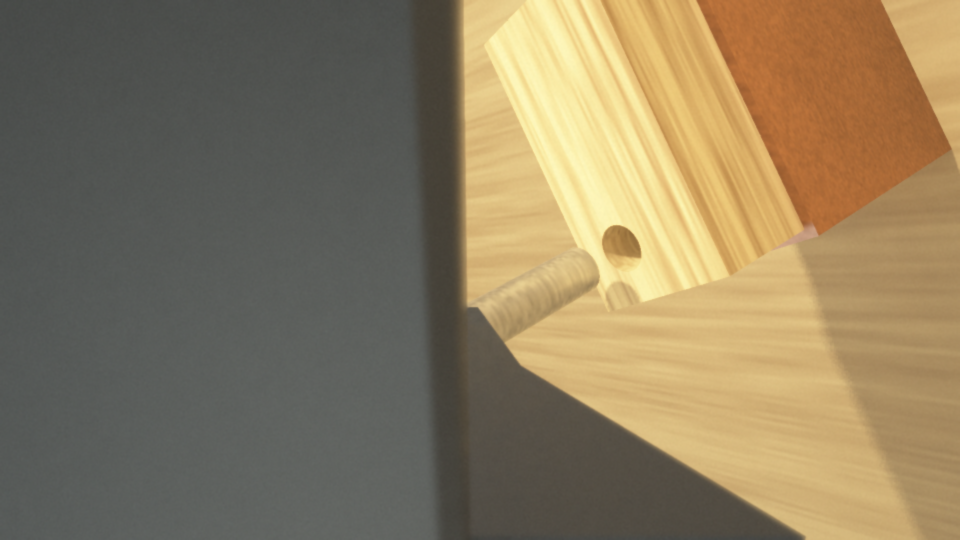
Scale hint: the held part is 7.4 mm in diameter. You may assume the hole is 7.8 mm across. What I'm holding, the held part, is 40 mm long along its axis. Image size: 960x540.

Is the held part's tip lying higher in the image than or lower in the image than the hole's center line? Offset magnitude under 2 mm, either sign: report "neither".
neither
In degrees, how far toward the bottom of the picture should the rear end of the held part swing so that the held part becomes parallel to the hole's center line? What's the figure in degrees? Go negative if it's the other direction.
-2
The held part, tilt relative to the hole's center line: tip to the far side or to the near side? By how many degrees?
2° to the far side
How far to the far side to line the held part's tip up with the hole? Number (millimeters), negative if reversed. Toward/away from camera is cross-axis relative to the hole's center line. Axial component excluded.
-4
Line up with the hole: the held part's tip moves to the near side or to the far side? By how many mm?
4 mm to the near side
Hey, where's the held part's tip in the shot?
[581, 269]
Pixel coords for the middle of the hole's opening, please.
[621, 248]
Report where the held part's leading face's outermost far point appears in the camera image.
[567, 276]
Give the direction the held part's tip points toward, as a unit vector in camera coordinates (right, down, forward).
[0.73, -0.36, 0.58]
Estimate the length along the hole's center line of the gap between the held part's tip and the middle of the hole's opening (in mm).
6
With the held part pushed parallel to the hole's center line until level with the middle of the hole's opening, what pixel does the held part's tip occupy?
[607, 256]
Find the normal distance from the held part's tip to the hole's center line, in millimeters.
4
